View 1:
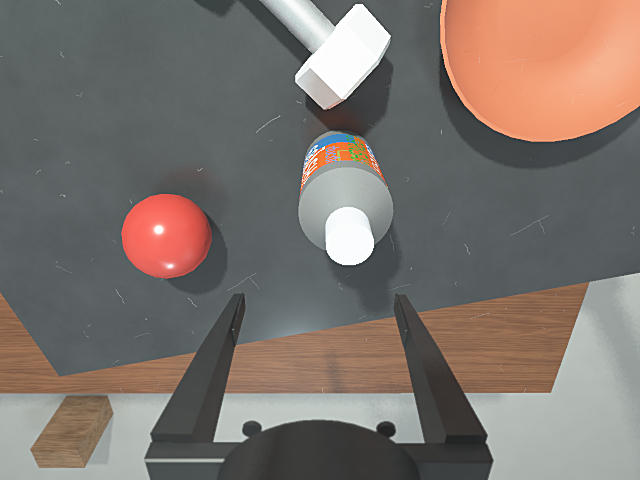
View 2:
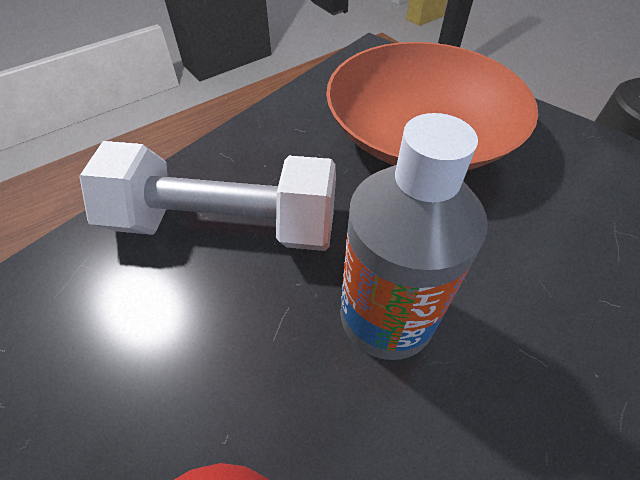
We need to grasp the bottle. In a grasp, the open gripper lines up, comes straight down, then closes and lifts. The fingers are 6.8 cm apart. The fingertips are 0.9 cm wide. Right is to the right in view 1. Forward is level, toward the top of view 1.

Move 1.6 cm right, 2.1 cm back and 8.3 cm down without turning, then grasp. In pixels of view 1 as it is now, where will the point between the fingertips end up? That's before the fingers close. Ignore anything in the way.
(344, 252)

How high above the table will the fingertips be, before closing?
12.6 cm

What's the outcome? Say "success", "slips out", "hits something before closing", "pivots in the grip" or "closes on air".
slips out

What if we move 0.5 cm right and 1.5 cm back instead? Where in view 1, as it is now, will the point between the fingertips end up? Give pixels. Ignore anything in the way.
(330, 326)

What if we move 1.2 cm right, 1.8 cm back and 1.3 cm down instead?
(343, 314)

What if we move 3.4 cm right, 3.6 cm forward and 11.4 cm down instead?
(371, 154)

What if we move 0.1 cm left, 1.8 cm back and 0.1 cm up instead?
(317, 332)

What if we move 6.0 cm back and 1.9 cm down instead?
(319, 368)

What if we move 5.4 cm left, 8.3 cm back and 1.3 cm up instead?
(216, 445)

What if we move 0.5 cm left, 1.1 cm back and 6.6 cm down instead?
(311, 251)
